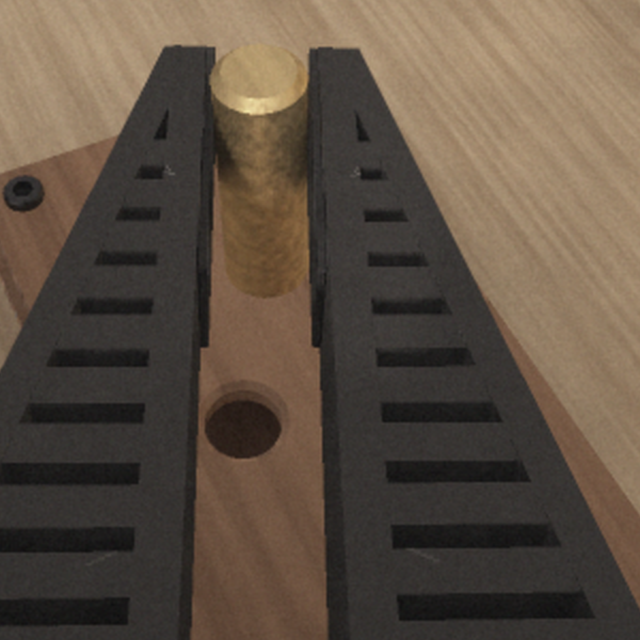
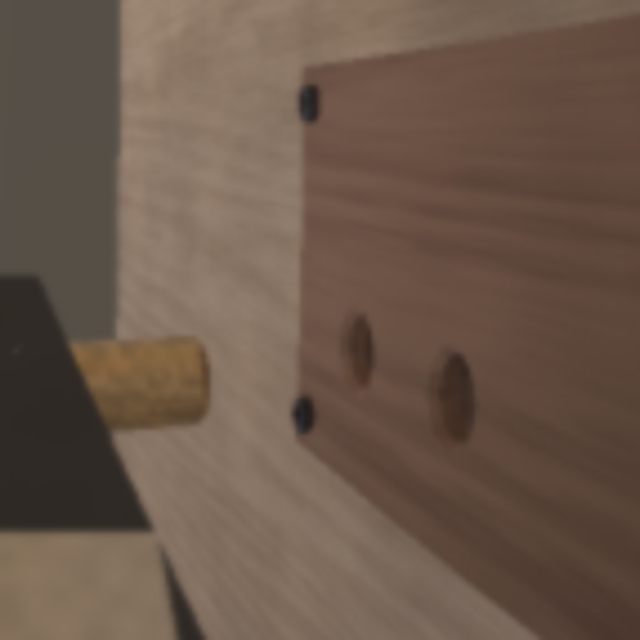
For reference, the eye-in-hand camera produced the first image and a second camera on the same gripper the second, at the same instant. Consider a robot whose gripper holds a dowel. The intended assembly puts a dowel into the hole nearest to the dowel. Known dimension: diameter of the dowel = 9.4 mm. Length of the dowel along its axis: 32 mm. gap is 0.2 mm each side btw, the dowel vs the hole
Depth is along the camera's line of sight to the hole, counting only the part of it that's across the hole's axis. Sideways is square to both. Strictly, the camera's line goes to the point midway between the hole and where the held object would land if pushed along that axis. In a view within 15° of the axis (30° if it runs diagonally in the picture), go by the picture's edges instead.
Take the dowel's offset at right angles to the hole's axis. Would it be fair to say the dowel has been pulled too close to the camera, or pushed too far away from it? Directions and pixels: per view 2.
pushed
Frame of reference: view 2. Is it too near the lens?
No
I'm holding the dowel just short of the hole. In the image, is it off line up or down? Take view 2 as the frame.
up
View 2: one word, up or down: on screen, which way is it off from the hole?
up
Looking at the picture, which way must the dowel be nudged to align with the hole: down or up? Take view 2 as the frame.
Down
